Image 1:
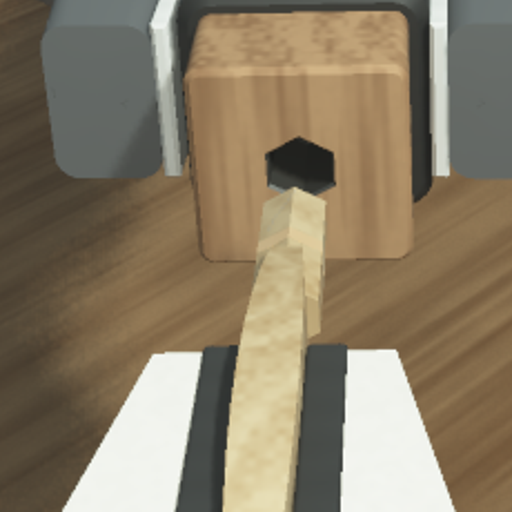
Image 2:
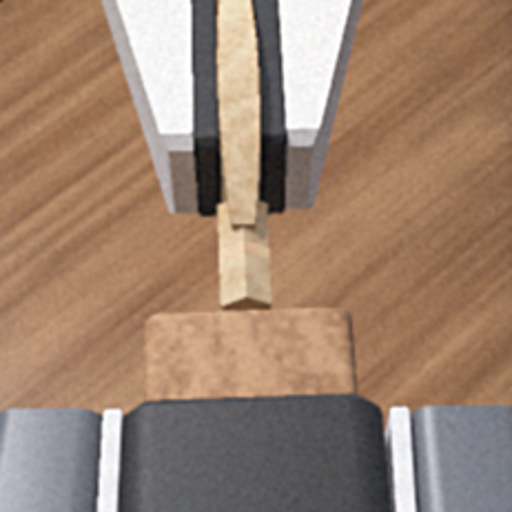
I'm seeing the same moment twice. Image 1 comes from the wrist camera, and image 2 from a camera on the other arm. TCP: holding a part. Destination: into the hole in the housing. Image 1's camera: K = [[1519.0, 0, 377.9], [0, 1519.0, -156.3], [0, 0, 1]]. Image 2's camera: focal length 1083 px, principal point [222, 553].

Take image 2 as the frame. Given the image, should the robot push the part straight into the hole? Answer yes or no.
Yes. It's lined up and straight, so push it straight in.
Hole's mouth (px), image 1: [300, 169]
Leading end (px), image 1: [295, 215]
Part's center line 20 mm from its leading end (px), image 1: [270, 464]
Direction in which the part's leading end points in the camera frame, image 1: [0.01, -0.38, 0.92]
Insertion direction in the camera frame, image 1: [0.01, -0.38, 0.92]
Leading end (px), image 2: [246, 313]
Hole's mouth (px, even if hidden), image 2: [248, 367]
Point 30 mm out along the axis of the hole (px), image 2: [236, 62]
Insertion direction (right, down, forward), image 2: [0.02, 0.92, -0.39]
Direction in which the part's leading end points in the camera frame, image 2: [0.02, 0.92, -0.39]
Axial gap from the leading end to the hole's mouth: 4.8 mm
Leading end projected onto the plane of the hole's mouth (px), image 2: [248, 367]
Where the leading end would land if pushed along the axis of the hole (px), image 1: [300, 169]
